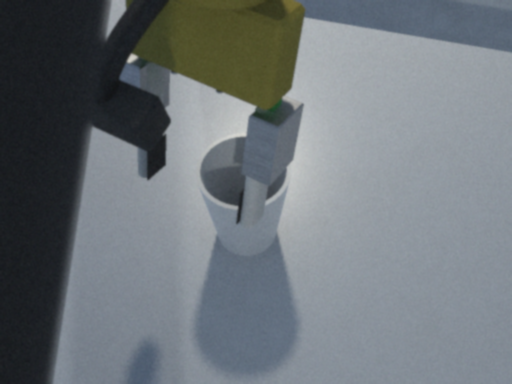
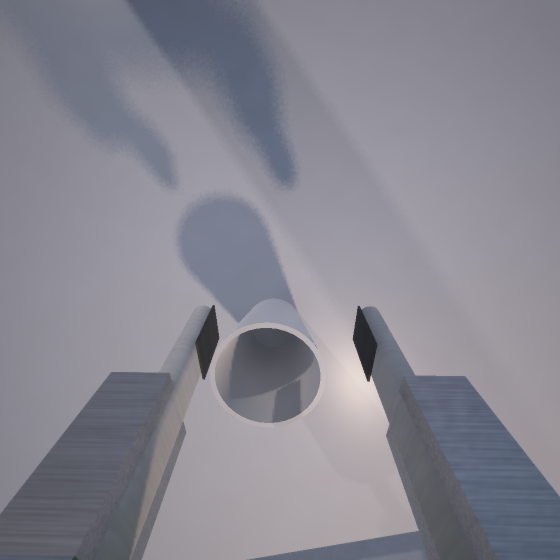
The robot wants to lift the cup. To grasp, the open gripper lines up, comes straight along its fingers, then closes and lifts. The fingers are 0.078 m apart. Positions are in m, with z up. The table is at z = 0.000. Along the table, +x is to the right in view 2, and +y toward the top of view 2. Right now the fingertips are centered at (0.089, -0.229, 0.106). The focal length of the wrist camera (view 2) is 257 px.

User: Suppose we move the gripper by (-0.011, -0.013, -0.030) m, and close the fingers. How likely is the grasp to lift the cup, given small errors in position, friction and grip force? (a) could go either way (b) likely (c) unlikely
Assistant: b

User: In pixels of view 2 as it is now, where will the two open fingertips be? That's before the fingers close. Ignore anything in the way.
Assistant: (213, 323) and (326, 324)

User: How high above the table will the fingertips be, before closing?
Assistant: 0.076 m
